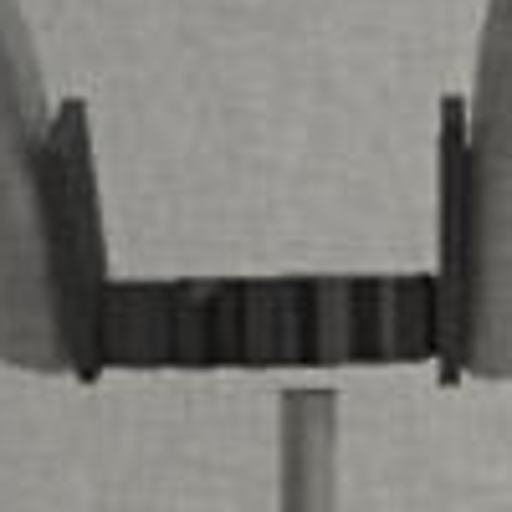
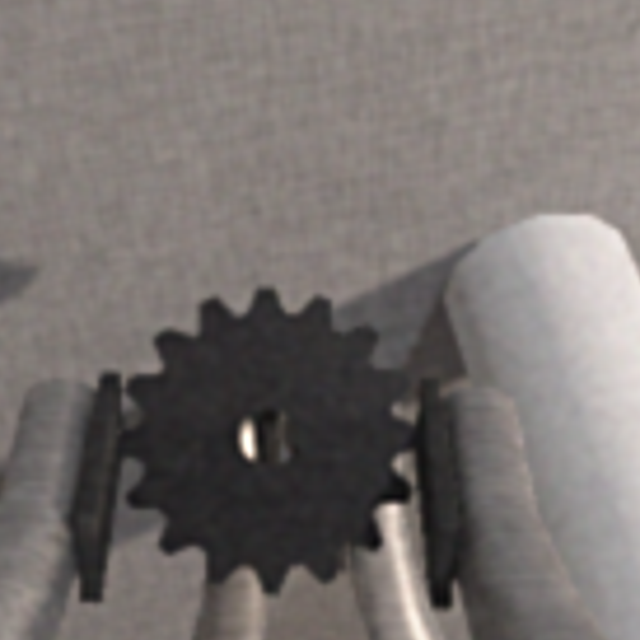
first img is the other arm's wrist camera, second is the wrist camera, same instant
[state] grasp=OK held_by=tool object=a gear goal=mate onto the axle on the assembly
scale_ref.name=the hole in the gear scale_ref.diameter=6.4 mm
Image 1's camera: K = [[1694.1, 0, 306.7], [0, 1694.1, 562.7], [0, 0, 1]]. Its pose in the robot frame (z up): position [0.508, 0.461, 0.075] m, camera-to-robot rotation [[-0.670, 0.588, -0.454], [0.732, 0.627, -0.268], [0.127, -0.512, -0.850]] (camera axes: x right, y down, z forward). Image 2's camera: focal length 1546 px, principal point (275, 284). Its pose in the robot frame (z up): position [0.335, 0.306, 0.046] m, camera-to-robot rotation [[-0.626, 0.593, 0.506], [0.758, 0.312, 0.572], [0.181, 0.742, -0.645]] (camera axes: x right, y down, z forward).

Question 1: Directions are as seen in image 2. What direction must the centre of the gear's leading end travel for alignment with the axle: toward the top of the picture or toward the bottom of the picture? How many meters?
0.0002 m up
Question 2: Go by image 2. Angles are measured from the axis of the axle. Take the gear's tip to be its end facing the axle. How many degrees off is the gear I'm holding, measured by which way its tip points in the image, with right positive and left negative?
2°
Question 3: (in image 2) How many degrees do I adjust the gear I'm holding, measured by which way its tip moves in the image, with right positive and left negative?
-2°
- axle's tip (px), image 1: (309, 388)
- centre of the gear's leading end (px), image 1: (270, 362)
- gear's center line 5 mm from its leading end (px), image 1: (269, 307)
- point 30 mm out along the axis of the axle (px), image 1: (310, 52)
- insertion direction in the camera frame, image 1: [-0.01, 0.99, 0.16]
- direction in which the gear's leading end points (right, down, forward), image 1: [0.02, 0.99, 0.16]
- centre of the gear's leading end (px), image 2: (270, 433)
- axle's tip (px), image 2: (303, 430)
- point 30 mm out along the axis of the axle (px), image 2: (310, 459)
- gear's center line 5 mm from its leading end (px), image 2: (268, 438)
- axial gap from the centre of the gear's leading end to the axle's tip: 0.0024 m
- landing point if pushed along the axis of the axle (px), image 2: (270, 431)
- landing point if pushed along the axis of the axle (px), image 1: (270, 388)
